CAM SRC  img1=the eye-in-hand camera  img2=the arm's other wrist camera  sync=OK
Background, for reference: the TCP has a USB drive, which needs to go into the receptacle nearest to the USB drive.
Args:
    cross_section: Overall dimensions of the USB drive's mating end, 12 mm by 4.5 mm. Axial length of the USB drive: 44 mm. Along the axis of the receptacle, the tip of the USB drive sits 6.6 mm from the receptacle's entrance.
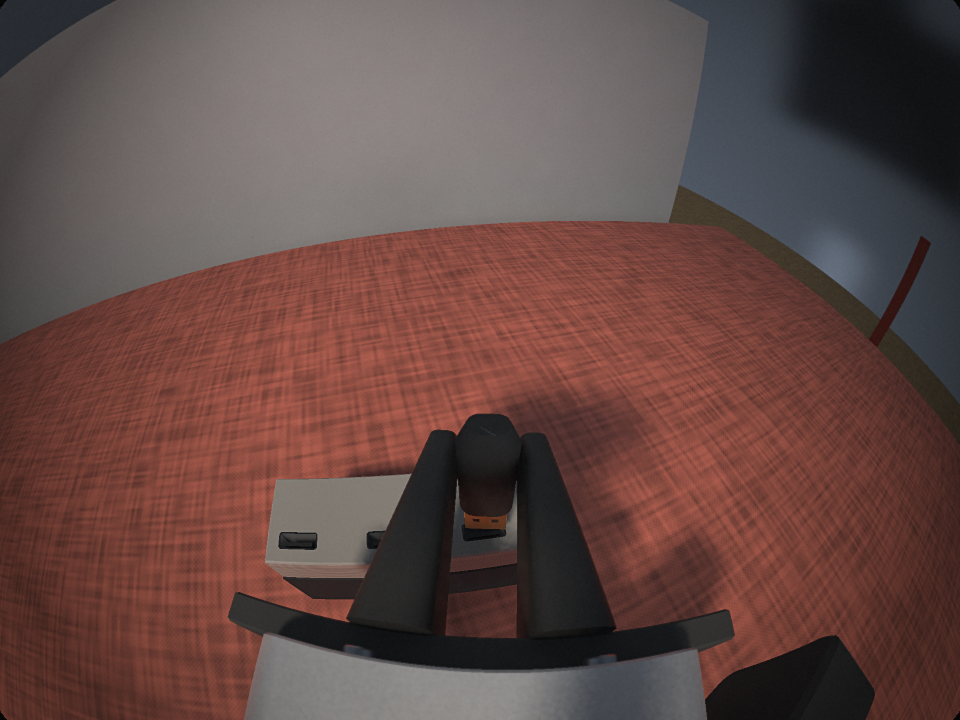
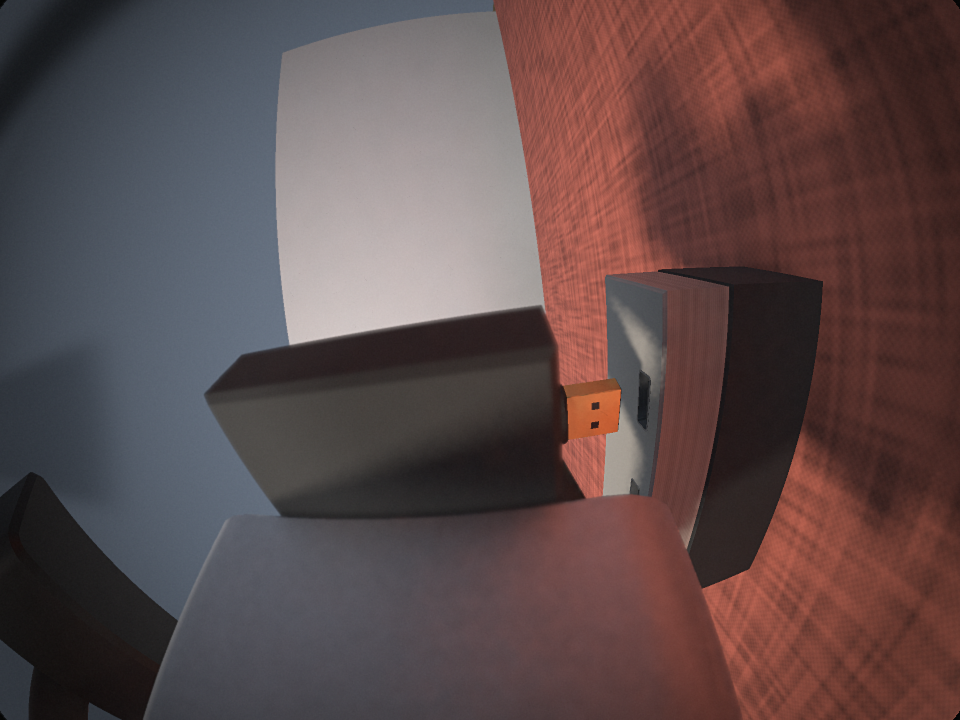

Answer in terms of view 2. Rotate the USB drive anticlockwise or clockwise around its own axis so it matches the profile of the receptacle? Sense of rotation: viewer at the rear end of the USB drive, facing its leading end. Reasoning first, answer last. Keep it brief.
Across its leading end, its midline runs from (615, 426) to (618, 382)
Matched to the receptacle, that would run from (617, 429) to (616, 380)
So it's rolled about 12° clockwise
Answer: anticlockwise

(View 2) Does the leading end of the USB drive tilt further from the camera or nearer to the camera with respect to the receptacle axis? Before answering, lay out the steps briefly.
If it were straight, the USB drive would be seen about 70° from end-on
It's seen about 74° from end-on
Its rear end leans 74 - 70 = 4° further from the camera, so its leading end points nearer to the camera
Answer: nearer

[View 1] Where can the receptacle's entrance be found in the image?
(483, 530)

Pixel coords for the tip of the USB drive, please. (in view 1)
(485, 522)

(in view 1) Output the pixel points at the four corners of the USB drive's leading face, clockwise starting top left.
(465, 515), (505, 516), (505, 529), (464, 528)

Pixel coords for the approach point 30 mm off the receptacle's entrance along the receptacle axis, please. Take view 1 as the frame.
(491, 485)

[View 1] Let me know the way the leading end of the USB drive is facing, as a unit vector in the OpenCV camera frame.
[0.00, 0.79, 0.61]

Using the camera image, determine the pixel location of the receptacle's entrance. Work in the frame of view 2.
(643, 401)

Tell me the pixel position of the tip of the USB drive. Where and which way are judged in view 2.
(617, 405)

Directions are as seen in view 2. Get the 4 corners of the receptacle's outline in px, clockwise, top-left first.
(640, 371), (649, 379), (646, 430), (637, 420)

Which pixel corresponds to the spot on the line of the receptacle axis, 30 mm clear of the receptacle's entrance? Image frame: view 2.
(512, 421)

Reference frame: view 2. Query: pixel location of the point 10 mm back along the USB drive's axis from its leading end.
(573, 412)

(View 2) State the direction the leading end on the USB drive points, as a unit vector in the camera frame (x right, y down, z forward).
[0.99, -0.13, -0.08]

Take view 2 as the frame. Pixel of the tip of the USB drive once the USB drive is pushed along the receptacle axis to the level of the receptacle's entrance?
(643, 400)

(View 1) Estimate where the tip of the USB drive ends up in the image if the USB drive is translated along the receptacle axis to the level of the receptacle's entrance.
(484, 530)
